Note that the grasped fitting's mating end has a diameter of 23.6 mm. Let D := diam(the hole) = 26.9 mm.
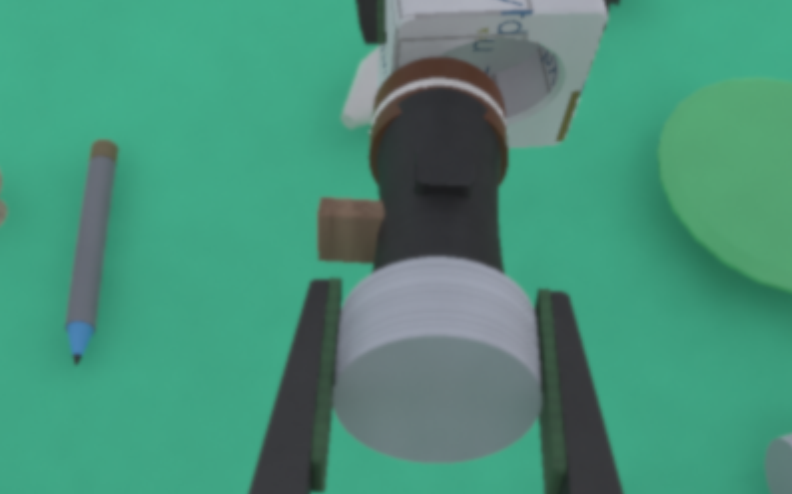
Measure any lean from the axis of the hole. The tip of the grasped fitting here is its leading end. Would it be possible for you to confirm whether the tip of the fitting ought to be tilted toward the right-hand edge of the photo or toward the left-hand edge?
It ought to be tilted toward the left-hand edge.
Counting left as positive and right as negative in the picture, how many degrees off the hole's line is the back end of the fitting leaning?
5°
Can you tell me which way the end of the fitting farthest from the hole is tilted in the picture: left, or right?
Left
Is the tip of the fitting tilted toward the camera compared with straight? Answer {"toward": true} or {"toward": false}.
{"toward": false}
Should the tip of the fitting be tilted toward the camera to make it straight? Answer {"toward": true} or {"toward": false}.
{"toward": true}
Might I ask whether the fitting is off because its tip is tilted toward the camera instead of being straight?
No
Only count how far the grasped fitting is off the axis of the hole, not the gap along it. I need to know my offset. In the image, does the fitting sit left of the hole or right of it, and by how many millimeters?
Left of it, 9.6 mm
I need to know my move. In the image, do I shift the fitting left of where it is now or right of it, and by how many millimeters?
Right of it, 9.6 mm
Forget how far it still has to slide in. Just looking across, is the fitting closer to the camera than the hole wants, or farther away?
closer
